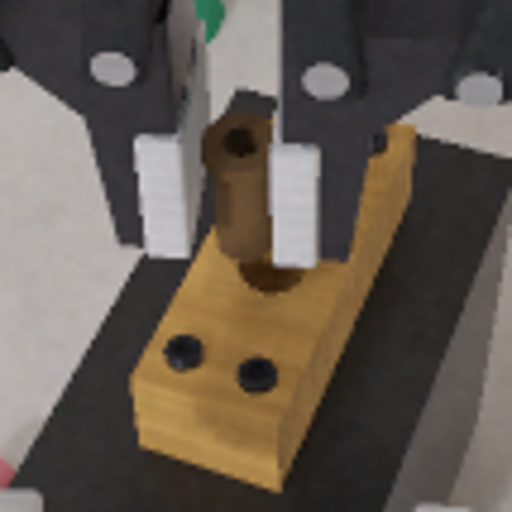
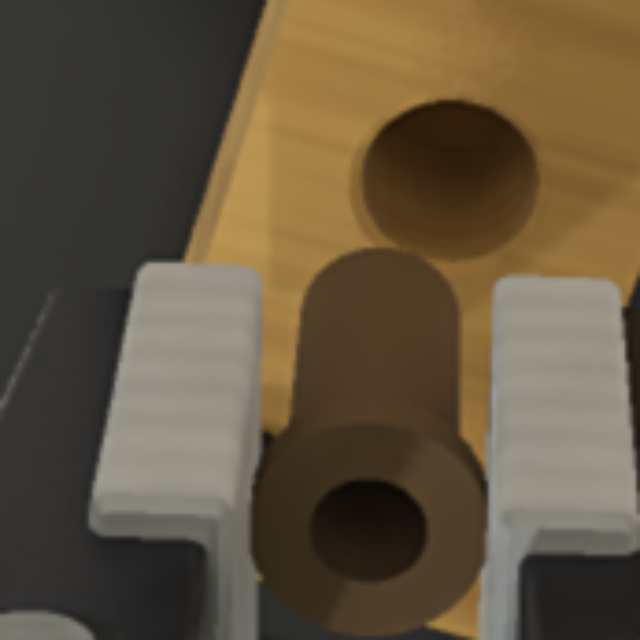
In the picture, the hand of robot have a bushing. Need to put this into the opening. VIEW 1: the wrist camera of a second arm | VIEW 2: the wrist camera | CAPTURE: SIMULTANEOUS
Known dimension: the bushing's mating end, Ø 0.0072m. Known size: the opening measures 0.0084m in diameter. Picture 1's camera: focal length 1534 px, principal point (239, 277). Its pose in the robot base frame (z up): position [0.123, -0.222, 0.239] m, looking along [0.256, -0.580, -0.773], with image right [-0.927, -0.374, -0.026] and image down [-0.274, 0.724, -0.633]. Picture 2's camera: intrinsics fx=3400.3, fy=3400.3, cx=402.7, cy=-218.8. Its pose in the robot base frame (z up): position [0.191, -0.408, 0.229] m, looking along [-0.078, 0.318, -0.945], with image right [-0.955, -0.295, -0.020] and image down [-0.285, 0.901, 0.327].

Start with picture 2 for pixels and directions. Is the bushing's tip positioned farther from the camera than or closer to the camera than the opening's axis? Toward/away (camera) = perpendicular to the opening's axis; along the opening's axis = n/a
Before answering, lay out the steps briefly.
Picture 2: tip at (380, 319), opening at (450, 186)
Picture 1: tip at (245, 240), opening at (271, 266)
Let g be the gap along the axis, d the offset away from picture 2's camera, and s the offset to the right in picture 2
s ≈ -3.0 mm
In picture 2 it looks 6.0 mm out along the axis: 0.44 g + 0.9 d + 0.02 s = 6.0
In picture 1 it looks 3.3 mm out along the axis: 0.64 g - 0.76 d - 0.09 s = 3.3
Solving: g = 8.1 mm, d = 2.8 mm
Final answer: farther
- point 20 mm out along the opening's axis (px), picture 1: (269, 160)
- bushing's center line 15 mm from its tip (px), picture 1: (242, 157)
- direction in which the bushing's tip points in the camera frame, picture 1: [0.03, 0.63, 0.77]
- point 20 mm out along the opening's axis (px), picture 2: (446, 400)
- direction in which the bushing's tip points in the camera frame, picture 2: [0.02, -0.33, 0.94]
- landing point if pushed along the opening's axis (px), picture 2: (384, 237)
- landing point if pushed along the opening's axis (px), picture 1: (246, 280)
